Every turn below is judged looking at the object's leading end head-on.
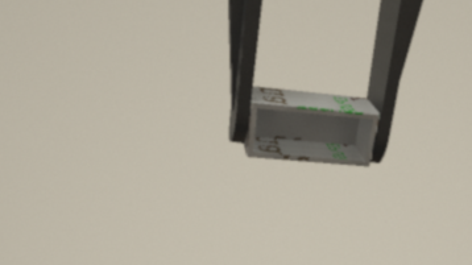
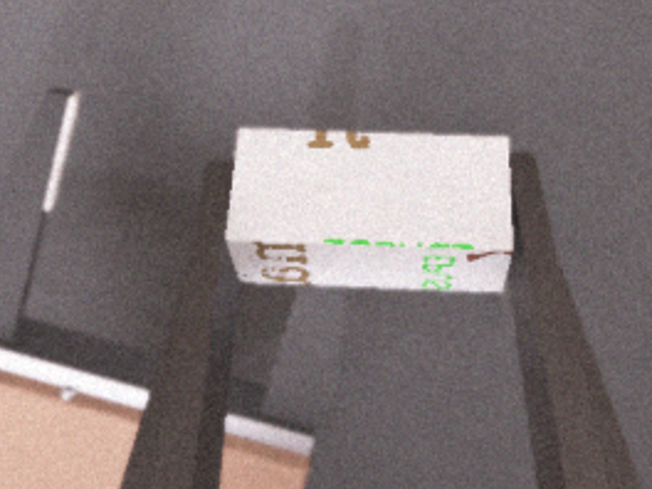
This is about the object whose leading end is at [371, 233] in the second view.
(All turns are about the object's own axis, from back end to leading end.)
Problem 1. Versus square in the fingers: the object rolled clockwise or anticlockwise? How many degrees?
anticlockwise, 4 deg
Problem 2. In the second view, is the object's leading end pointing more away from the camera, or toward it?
away
